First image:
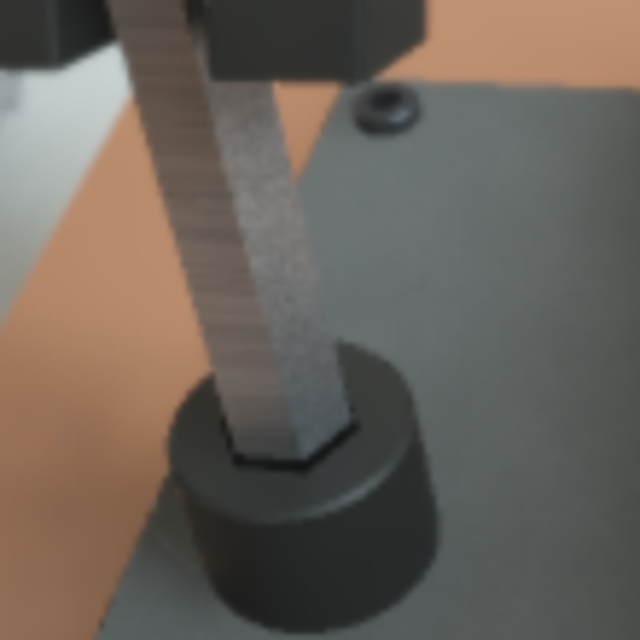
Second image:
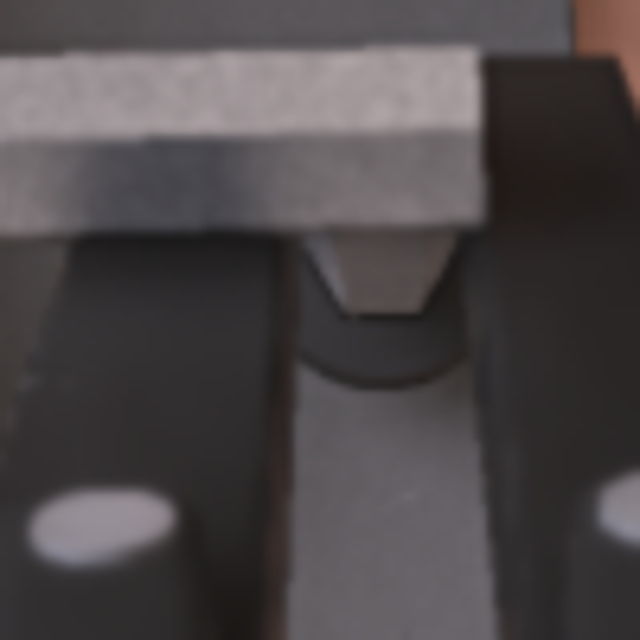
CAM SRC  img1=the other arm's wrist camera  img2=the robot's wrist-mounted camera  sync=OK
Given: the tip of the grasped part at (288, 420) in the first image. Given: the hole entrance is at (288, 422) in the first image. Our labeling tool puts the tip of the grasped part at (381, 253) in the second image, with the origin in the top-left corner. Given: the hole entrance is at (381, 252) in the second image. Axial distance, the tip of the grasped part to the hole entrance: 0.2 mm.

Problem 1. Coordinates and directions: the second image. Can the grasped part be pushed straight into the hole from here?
Yes. It's lined up and straight, so push it straight in.
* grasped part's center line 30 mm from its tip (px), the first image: (187, 35)
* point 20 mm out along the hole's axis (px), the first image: (223, 179)
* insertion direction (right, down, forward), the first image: [0.11, 0.78, 0.62]
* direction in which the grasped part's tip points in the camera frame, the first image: [0.11, 0.78, 0.62]
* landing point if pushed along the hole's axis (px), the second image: (381, 254)
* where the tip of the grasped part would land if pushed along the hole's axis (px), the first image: (289, 421)
